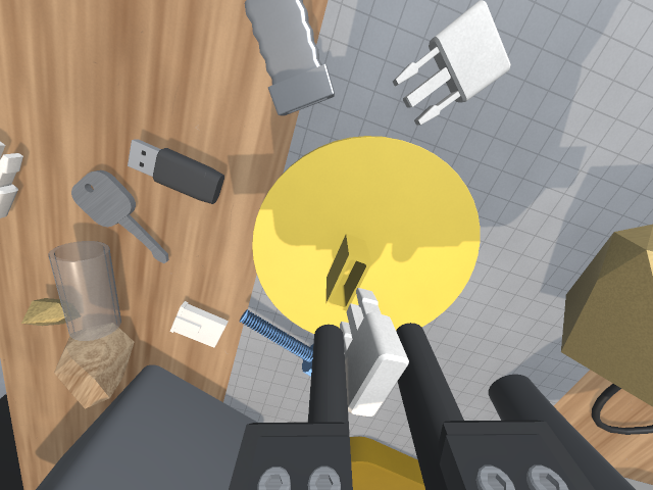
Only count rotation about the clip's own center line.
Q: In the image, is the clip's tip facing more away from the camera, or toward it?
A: Away

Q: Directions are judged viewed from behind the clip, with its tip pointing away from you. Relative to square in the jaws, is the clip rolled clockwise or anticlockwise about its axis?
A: Clockwise

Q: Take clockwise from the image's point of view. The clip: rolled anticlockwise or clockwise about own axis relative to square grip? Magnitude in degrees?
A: 22.1° clockwise

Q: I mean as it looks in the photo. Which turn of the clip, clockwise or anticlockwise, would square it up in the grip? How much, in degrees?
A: 22.1° anticlockwise
